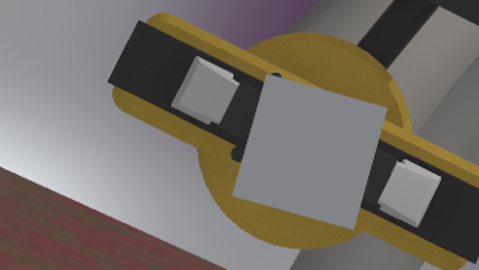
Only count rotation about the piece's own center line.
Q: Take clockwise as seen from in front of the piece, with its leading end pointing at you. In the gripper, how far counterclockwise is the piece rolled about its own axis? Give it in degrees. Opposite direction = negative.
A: +11
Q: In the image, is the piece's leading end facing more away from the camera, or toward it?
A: toward
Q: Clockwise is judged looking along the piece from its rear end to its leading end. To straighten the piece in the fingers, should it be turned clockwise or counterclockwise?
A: counterclockwise
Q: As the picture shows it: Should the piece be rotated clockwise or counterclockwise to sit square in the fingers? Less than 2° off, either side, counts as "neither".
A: clockwise
